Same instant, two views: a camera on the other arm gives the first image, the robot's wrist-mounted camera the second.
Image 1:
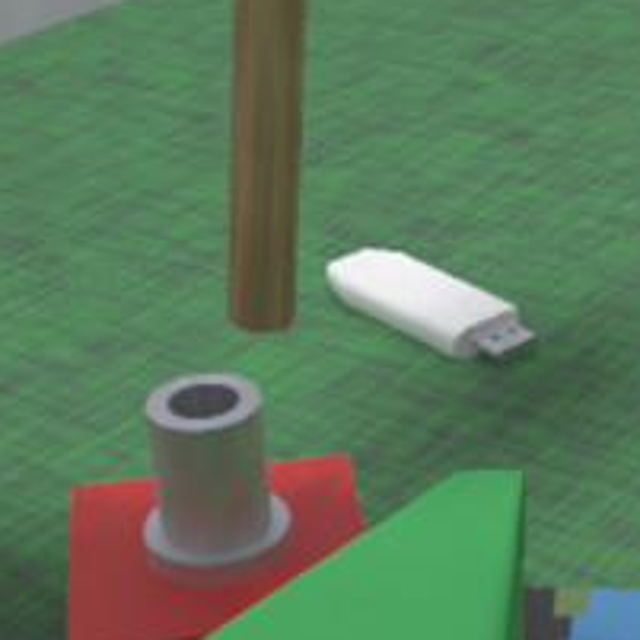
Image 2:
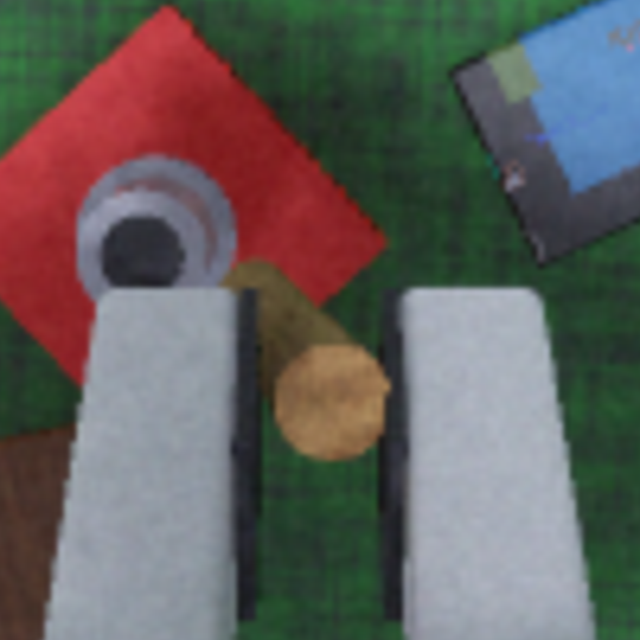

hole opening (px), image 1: [203, 401]
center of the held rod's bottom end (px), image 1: [261, 317]
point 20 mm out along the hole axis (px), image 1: [185, 241]
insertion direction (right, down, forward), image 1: [0.00, 0.88, 0.47]
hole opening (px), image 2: [142, 256]
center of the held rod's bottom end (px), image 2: [255, 298]
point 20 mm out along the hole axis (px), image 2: [122, 282]
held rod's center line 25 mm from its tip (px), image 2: [278, 330]
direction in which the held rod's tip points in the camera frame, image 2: [-0.11, -0.14, 0.98]
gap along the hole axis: 15 mm
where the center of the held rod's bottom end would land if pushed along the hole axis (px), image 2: [259, 278]
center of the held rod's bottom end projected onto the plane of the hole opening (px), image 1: [272, 434]

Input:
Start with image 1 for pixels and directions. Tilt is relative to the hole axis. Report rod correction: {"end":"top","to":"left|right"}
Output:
{"end":"top","to":"left"}

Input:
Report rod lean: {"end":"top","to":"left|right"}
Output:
{"end":"top","to":"right"}

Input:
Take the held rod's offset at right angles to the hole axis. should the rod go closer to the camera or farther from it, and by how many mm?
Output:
farther from the camera, 9 mm

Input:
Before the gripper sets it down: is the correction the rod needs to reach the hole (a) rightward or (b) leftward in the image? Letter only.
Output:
b
